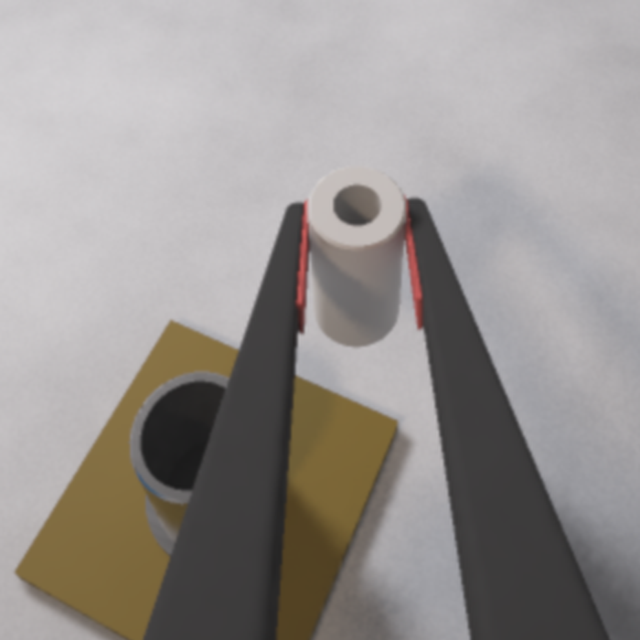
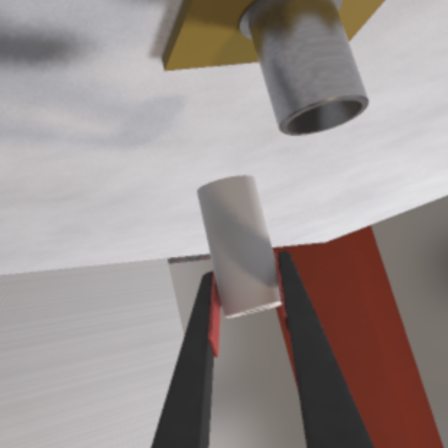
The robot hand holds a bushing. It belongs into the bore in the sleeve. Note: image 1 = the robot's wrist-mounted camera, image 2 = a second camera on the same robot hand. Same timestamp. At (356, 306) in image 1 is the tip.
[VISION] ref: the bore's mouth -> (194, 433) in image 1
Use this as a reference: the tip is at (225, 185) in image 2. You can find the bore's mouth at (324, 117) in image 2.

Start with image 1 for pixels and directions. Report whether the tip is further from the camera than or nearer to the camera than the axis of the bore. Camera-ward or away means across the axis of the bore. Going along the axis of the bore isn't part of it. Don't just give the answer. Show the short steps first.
Image 1: tip at (356, 306), bore at (194, 433)
Image 2: tip at (225, 185), bore at (324, 117)
Let g be the gap along the axis, d the offset away from image 1's camera, and s the offset to the right in image 1
s ≈ 30.5 mm
In image 1 it looks 7.6 mm out along the axis: 0.39 g + 0.9 d - 0.2 s = 7.6
In image 2 it looks 8.7 mm out along the axis: 0.95 g + 0.3 d + 0.04 s = 8.7
Solving: g = 3.6 mm, d = 13.7 mm
=> further
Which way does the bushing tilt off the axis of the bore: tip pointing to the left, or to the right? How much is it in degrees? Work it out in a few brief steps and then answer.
Tip at (356, 306)
30 mm back along its center line: (357, 209)
If it were straight, that would be at (352, 211)
The difference has a component of 5.0 px to the right
At about 6.5 px/mm, that's 5.0 / 6.5 = 0.8 mm
Its back end leans asin(0.8 / 30) = 2° that way, so its tip points to the left
=> left, 2°
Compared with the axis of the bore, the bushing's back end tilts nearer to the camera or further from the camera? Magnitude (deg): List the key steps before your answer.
If it were straight, the bushing would be seen about 27° from end-on
It's seen about 28° from end-on
Its back end leans 28 - 27 = 1° further from the camera, so its tip points nearer to the camera
=> further, 1°
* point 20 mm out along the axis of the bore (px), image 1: (175, 381)
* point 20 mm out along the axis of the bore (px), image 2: (351, 202)
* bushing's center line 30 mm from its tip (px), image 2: (253, 305)
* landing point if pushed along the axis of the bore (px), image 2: (222, 171)
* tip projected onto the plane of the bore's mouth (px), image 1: (356, 315)
